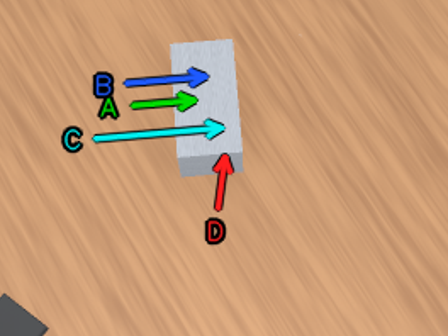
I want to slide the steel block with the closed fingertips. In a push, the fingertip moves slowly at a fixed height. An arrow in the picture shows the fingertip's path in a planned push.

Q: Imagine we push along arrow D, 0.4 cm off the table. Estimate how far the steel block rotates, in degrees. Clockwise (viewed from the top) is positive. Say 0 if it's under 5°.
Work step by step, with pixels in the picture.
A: The push goes from (218, 208) to (225, 157).
In the picture, it goes mostly up.
The center of mass is at (206, 108). Projected to the push's height, it's at (207, 116).
The push's line passes right of the center of mass.
Pushing up, right of the center of mass, turns it counterclockwise.
Answer: -12
